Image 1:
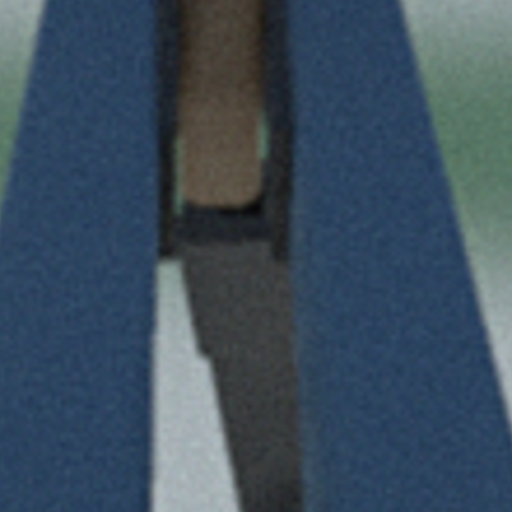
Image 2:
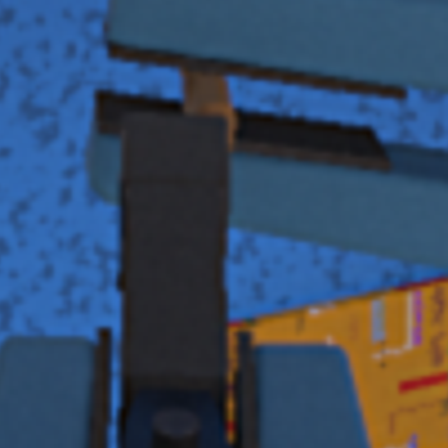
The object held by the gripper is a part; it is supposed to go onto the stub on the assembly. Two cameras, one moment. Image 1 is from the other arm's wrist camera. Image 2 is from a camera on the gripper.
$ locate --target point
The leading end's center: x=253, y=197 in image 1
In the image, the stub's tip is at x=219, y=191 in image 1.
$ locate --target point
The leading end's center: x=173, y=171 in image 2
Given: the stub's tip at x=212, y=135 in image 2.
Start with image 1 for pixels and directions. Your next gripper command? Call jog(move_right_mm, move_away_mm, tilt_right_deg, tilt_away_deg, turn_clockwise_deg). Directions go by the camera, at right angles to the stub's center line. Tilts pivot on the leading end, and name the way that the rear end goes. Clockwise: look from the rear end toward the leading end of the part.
jog(-2.5, -3.2, -8, -1, 7)
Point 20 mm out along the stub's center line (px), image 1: x=216, y=389
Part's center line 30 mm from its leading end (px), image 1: x=300, y=469
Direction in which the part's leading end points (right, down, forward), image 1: [-0.15, -0.79, -0.59]
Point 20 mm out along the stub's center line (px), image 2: x=224, y=213
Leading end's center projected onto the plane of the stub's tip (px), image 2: x=172, y=159
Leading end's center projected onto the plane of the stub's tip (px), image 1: x=254, y=163

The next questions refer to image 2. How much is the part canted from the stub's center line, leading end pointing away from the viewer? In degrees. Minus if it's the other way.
-8

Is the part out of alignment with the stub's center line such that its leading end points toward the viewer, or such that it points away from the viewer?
Toward
